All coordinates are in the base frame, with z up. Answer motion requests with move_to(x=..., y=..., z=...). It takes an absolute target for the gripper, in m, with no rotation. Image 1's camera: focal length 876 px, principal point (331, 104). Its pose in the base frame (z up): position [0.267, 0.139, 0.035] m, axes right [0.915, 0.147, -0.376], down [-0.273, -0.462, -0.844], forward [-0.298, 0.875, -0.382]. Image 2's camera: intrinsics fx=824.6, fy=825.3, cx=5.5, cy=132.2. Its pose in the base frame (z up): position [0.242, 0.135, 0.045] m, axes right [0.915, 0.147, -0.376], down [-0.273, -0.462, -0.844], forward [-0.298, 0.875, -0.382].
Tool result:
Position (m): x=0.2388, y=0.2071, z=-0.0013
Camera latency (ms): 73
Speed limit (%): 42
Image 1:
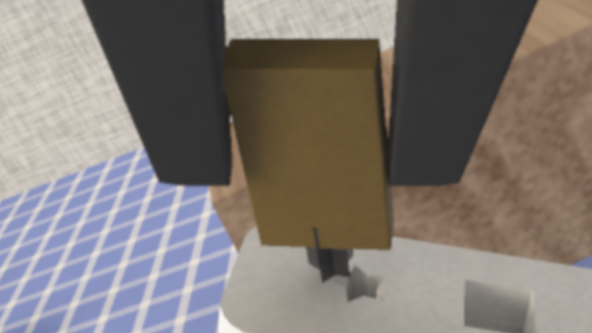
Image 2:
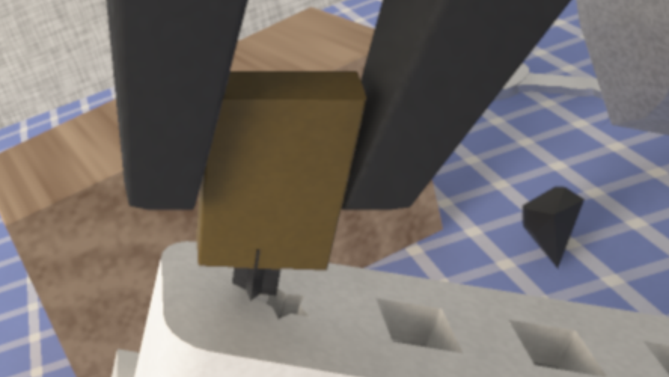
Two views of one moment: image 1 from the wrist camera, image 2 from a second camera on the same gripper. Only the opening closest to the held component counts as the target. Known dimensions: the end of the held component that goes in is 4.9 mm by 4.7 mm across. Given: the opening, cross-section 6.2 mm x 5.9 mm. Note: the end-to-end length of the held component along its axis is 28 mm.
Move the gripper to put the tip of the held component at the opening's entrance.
move_to(x=0.2412, y=0.2061, z=-0.0037)
